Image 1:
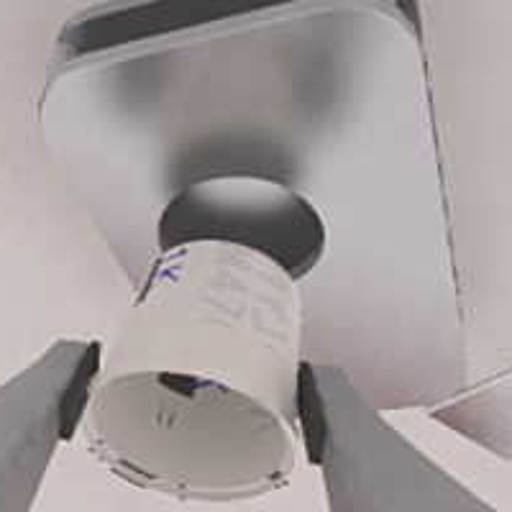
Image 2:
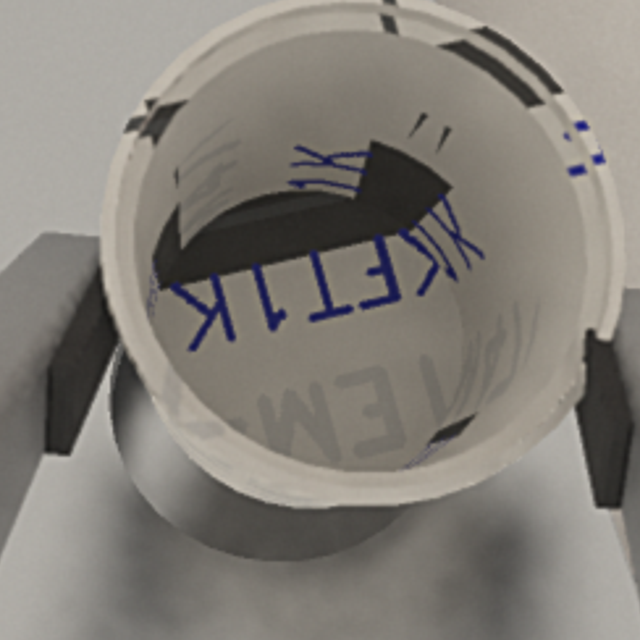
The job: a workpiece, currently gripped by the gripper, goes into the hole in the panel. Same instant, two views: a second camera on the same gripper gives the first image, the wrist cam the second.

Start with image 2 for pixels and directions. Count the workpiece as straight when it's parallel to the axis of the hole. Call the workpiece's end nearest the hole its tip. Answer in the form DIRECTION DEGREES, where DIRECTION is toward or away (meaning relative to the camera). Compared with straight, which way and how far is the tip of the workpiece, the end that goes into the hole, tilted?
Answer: away 5
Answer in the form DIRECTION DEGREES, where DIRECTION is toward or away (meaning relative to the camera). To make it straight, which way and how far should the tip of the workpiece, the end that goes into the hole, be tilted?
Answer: toward 5
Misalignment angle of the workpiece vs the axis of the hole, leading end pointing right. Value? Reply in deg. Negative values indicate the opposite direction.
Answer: -7
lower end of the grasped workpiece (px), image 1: [222, 300]
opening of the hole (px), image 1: [240, 239]
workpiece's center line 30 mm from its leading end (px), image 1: [191, 419]
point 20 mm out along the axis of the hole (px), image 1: [234, 316]
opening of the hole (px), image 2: [281, 393]
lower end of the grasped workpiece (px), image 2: [308, 342]
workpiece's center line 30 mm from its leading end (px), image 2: [358, 256]
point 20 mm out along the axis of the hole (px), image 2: [280, 329]
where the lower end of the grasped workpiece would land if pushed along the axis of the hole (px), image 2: [306, 393]
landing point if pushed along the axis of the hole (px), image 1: [228, 239]
